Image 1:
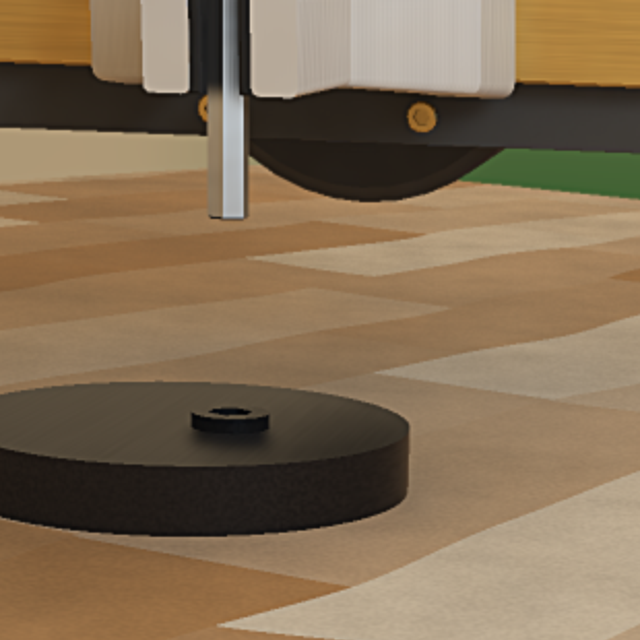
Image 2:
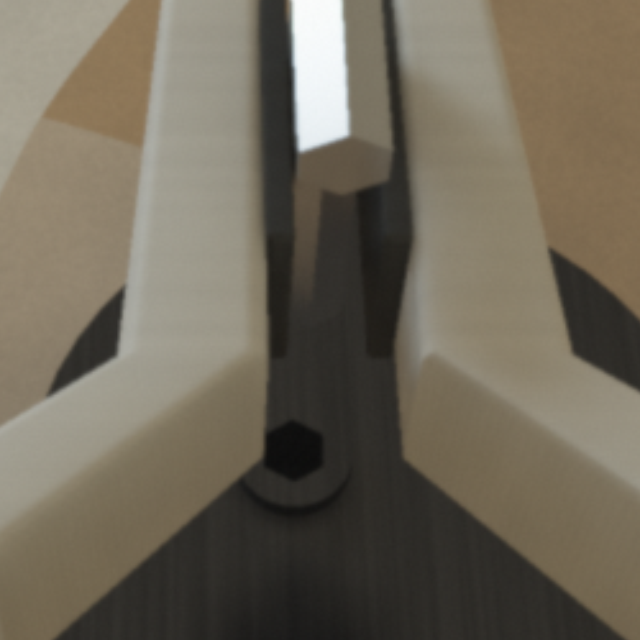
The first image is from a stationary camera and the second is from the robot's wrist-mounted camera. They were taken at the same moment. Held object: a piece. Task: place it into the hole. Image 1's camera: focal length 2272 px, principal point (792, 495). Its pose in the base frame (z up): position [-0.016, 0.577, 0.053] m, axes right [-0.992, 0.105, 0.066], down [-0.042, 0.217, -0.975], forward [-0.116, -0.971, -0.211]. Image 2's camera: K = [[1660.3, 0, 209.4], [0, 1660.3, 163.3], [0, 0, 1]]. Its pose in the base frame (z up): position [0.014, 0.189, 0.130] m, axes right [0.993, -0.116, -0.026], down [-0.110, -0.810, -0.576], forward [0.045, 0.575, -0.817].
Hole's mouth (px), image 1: (230, 411)
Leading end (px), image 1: (228, 218)
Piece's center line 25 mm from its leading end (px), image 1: (228, 35)
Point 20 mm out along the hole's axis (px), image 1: (232, 271)
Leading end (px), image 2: (307, 298)
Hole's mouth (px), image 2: (293, 450)
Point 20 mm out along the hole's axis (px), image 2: (297, 342)
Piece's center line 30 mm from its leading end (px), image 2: (327, 58)
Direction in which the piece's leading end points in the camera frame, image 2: [0.01, 0.57, 0.82]
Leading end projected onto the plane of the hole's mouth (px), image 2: (301, 451)
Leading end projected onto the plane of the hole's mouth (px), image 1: (225, 411)
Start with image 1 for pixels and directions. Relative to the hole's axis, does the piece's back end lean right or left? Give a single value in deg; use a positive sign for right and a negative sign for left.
-0.9
